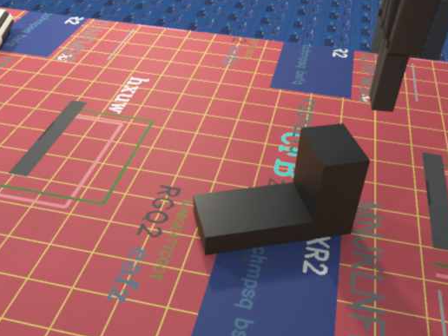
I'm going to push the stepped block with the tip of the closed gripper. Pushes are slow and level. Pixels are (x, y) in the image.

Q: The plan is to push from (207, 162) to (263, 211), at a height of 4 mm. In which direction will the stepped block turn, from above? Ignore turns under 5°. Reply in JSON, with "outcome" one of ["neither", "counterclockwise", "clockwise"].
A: {"outcome": "counterclockwise"}
